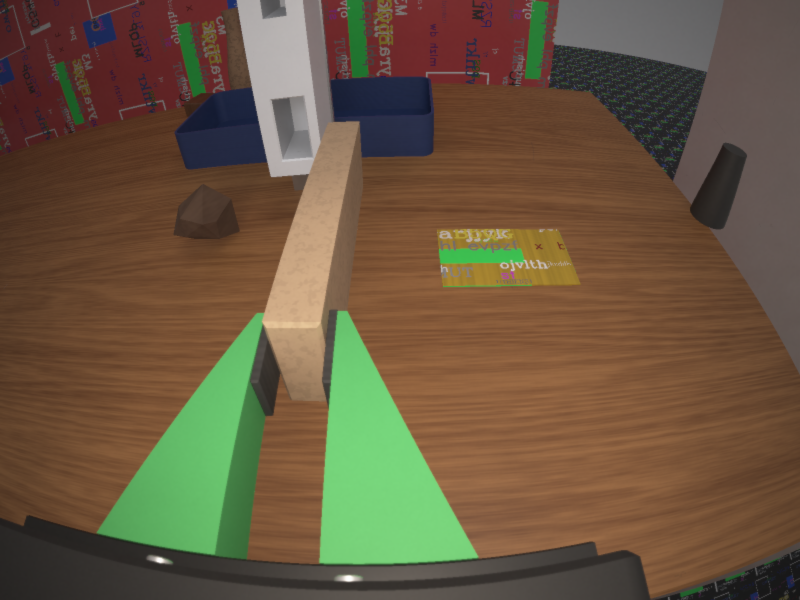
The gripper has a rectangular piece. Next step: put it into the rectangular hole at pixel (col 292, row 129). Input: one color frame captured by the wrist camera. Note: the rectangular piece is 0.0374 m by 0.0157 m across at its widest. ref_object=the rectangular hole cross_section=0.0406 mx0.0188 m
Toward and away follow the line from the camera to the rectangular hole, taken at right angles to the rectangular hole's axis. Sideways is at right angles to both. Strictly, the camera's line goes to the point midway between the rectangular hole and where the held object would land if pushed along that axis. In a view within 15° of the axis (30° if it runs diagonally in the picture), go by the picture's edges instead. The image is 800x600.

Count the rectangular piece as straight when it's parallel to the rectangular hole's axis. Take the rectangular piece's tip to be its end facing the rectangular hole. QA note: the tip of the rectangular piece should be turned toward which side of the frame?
Left

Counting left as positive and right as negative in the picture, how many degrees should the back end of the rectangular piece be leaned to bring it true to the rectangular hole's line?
-2°

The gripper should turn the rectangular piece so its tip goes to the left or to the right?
So the tip goes to the left.

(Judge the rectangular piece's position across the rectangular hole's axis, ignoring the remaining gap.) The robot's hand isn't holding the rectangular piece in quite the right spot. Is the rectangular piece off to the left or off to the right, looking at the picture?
It's off to the right.

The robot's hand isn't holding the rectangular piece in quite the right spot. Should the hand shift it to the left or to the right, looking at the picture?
It should shift it to the left.

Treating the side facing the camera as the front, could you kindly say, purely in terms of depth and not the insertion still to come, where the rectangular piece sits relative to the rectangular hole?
In front of it

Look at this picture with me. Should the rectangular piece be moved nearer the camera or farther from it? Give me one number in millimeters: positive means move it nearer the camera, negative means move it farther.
-13 mm
